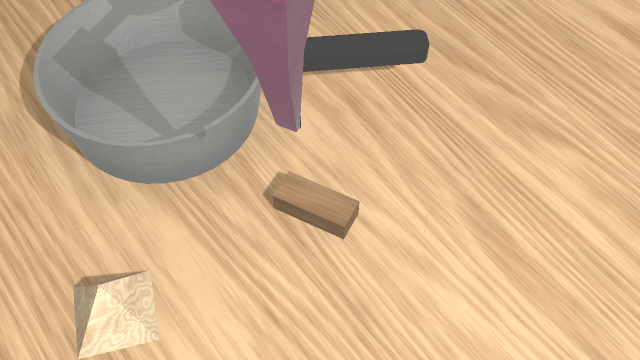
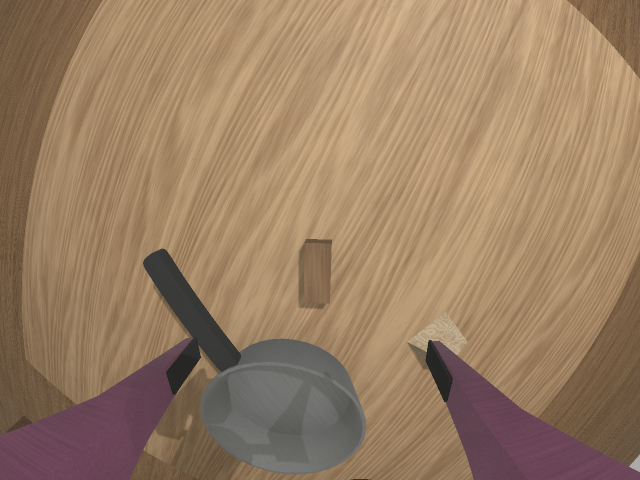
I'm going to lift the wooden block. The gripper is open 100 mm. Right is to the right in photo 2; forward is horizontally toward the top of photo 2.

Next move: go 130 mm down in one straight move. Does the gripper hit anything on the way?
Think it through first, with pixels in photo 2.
Path of the gripper's tip: (309, 354) to (321, 266)
Height above the table: 166 mm to 36 mm
Nothing is in the way.
Answer: No.
